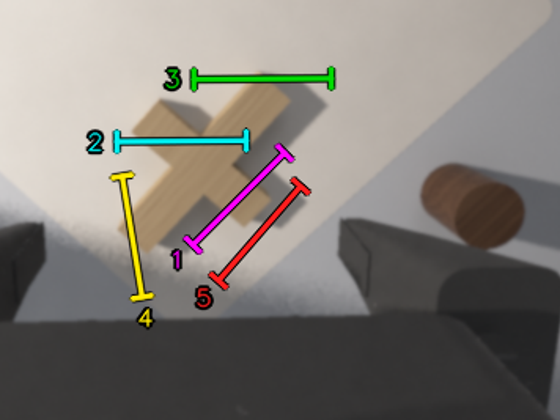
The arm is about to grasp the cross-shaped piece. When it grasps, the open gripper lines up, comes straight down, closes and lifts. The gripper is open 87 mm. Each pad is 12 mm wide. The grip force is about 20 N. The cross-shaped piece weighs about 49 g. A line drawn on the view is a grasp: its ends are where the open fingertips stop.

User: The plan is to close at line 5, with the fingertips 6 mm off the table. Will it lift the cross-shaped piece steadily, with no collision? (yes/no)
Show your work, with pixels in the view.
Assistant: Open fingertips: (218, 280) and (300, 186)
Way in: clear.
Between the pads: nothing. They close 7 mm to the side of it.
Answer: no
